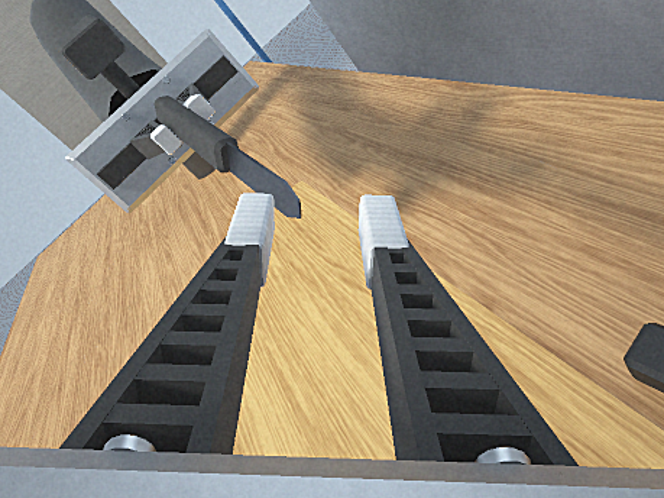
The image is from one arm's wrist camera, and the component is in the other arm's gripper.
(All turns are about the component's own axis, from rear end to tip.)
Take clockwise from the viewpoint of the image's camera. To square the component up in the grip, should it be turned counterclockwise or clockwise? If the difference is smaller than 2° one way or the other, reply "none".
Counterclockwise

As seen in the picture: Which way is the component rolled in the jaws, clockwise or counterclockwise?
Clockwise

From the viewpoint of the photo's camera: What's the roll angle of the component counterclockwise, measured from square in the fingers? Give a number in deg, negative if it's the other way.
-31

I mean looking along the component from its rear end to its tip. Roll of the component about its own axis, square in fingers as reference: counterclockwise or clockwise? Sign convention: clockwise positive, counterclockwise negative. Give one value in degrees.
-31
